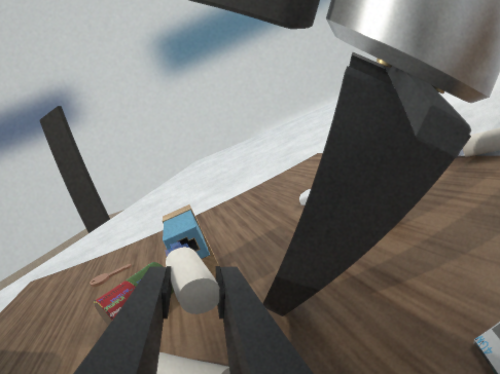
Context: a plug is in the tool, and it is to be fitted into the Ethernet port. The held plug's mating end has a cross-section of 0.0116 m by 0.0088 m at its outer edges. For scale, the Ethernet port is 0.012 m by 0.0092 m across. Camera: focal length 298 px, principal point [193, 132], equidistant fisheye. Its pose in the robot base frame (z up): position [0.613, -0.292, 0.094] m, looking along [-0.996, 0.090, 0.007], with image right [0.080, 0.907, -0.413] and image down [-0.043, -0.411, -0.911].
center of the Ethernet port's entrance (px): [186, 248]
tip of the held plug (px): [177, 252]
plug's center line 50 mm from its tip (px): [198, 292]
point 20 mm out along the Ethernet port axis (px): [189, 262]
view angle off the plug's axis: 18.7 degrees
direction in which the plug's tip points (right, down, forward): [-0.19, 0.10, 0.98]
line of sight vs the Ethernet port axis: 20.0 degrees
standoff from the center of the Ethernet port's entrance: 10.4 mm
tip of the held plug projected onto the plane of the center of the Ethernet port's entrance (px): [177, 245]

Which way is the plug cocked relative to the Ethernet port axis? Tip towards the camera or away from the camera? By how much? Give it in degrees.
away, 2.8 degrees

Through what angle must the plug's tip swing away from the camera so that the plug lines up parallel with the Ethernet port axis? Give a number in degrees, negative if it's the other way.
-2.8

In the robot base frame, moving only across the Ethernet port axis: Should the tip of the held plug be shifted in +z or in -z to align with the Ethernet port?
-z

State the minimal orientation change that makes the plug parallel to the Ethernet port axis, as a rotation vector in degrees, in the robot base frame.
[0, 1, -7]

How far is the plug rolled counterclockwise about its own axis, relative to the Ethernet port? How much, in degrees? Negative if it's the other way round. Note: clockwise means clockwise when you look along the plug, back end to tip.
-8.9

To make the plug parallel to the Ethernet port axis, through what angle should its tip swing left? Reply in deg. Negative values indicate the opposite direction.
-6.8

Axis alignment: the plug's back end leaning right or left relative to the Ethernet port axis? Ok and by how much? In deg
right, 6.8 degrees

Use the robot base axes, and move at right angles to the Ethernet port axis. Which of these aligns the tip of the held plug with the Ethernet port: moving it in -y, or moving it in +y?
+y

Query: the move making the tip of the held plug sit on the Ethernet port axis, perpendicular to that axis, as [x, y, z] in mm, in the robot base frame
[0.0, 4.1, -3.5]

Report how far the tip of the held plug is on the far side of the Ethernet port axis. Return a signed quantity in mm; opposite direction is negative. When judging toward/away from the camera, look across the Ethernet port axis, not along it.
-2.0

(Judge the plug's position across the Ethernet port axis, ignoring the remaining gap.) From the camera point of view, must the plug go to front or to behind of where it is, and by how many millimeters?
To behind, 2.0 mm
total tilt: 7.3 degrees
